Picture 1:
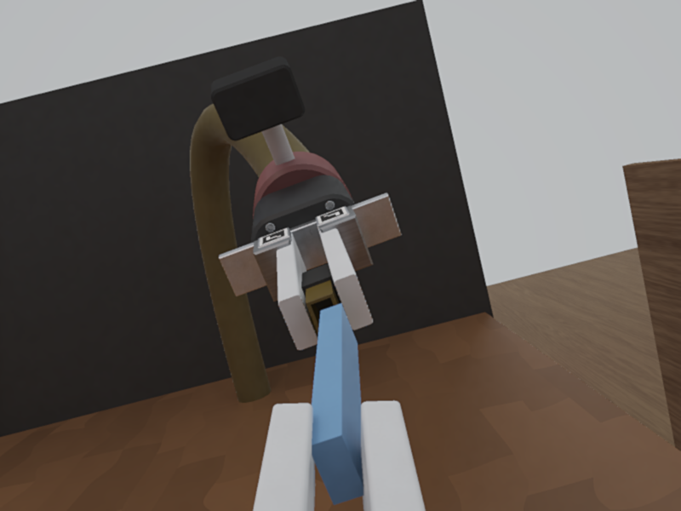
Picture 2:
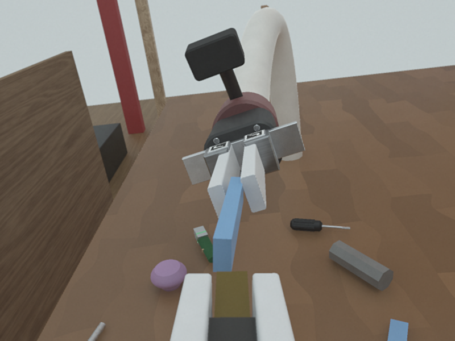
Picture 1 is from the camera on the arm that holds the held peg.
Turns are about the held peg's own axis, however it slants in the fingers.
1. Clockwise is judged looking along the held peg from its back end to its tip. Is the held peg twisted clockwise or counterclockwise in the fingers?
counterclockwise
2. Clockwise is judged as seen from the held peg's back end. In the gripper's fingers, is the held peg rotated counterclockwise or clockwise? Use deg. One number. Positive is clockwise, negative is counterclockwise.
-20
